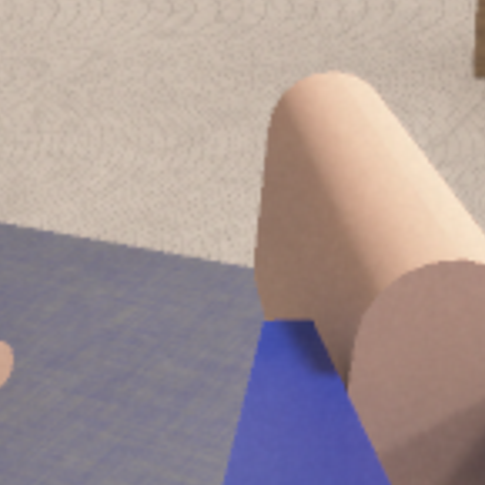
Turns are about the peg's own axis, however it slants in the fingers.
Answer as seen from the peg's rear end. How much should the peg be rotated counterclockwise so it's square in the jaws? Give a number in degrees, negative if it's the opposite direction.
+4
